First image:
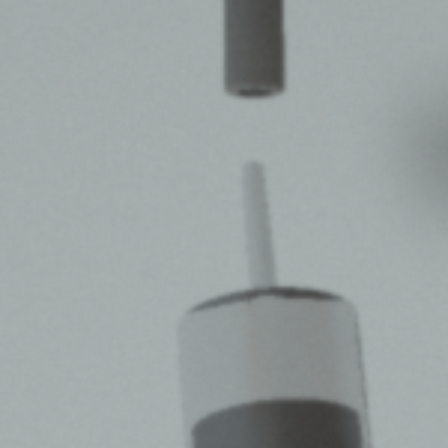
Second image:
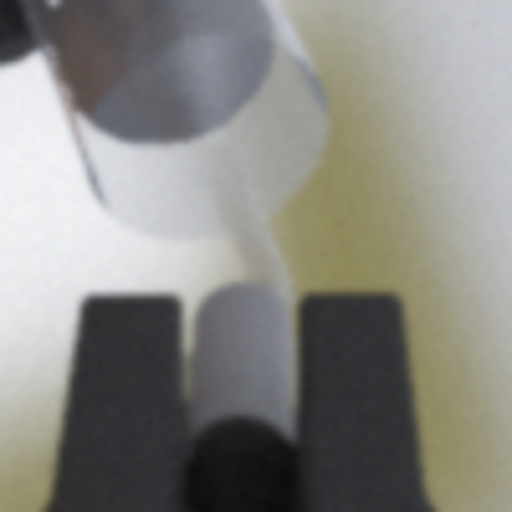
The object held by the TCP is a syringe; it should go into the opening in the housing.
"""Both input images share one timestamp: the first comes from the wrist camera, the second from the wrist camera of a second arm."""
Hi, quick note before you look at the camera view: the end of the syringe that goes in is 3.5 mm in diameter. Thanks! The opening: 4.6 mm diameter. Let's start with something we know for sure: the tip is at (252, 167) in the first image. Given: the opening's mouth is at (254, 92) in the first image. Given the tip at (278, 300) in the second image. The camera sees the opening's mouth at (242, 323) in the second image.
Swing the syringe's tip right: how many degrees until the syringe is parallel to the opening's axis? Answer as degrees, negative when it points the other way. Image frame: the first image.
4

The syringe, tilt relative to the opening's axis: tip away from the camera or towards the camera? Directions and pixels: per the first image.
Away

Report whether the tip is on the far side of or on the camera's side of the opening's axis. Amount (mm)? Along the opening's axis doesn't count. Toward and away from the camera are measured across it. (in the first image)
3.8 mm to the far side

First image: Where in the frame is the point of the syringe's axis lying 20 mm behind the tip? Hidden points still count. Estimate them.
(265, 313)

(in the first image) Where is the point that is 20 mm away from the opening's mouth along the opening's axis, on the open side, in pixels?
(256, 253)

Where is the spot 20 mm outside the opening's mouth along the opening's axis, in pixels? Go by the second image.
(243, 206)

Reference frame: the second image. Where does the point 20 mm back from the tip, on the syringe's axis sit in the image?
(211, 150)

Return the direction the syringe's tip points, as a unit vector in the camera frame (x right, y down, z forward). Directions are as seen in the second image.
[0.26, 0.66, -0.70]

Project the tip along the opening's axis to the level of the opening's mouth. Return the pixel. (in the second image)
(279, 355)

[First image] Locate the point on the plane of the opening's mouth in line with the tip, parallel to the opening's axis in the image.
(251, 99)

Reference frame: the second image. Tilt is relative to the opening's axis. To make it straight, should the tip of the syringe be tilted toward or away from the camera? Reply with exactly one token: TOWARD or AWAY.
TOWARD

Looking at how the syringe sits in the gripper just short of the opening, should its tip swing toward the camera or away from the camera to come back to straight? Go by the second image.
Its tip should swing 13° toward the camera.
